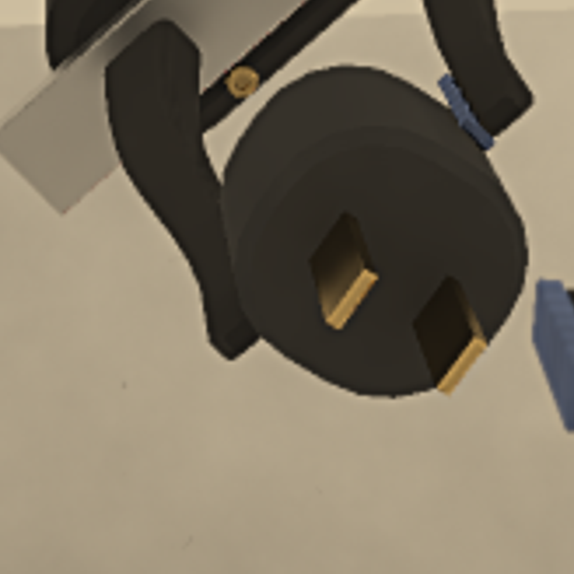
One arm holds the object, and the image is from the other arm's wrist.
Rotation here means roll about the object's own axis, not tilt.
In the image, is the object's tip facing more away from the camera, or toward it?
Toward
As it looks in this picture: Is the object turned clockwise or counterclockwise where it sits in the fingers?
Counterclockwise
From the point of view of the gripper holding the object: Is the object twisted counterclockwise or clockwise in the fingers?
Clockwise
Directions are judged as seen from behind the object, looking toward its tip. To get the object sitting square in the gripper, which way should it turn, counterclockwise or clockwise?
Counterclockwise
